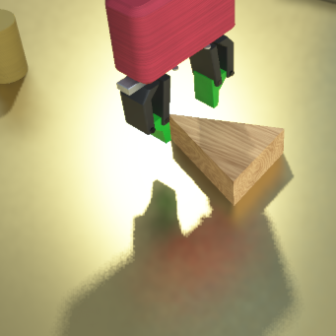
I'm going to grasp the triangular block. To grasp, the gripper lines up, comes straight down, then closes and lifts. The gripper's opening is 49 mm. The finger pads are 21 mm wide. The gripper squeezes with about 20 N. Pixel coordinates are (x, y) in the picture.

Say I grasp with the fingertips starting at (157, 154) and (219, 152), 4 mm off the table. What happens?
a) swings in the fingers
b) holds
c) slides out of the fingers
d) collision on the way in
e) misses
d
